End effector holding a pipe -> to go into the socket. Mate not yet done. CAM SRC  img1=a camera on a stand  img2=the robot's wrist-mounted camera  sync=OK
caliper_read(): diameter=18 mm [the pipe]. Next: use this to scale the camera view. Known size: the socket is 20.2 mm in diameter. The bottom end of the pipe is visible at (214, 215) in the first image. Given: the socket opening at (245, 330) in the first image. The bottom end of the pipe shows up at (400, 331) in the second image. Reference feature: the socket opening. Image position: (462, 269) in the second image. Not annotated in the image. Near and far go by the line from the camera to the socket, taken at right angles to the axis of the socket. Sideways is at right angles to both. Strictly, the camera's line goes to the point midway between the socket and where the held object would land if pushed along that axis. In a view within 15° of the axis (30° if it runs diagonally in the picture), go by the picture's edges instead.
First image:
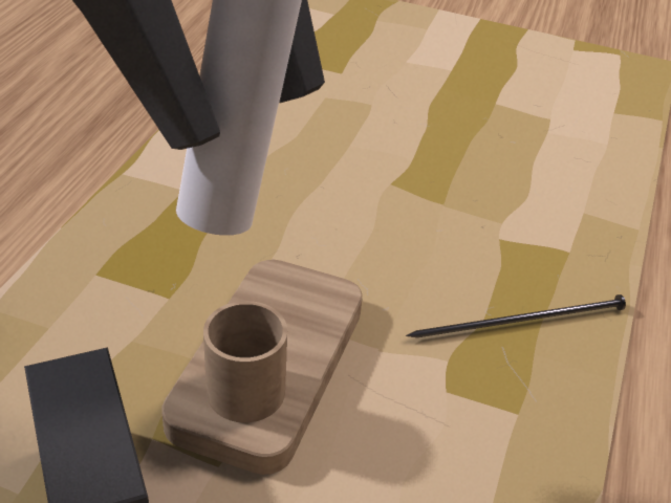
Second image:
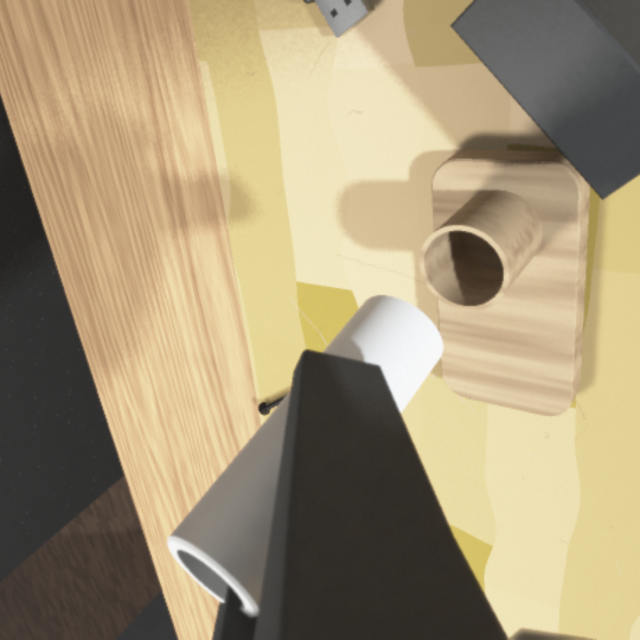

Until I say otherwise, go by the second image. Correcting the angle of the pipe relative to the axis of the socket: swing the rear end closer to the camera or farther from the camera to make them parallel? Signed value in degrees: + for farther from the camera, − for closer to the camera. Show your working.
Tip at (400, 331)
50 mm back along its center line: (243, 536)
If it were straight, that would be at (248, 491)
The difference has a component of 45.4 px farther from the camera
At about 3.54 px/mm, that's 45.4 / 3.54 = 12.8 mm
Its rear end leans asin(12.8 / 50) = 15° that way, so its tip points closer to the camera
Answer: -15
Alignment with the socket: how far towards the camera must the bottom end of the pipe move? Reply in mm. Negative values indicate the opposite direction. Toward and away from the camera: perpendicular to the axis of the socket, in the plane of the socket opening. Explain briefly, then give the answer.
The second image: tip at (400, 331), socket at (462, 269)
The first image: tip at (214, 215), socket at (245, 330)
Let g be the gap along the axis, d the offset away from the second image's camera, and s the offset to the right in the second image
s ≈ -0.6 mm
In the second image it looks 16.6 mm out along the axis: 0.54 g + 0.84 d = 16.6
In the first image it looks -7.0 mm across the axis (right is positive): 0.9 d - 0.44 s = -7.0
Solving: g = 43.3 mm, d = -8.1 mm
Answer: -8.1
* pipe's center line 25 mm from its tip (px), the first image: (233, 117)
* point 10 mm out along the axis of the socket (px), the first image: (245, 303)
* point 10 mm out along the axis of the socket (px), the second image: (446, 286)
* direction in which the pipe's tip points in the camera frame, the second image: [0.59, -0.63, 0.50]
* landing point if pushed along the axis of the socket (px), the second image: (481, 246)
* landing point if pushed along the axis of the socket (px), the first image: (219, 341)
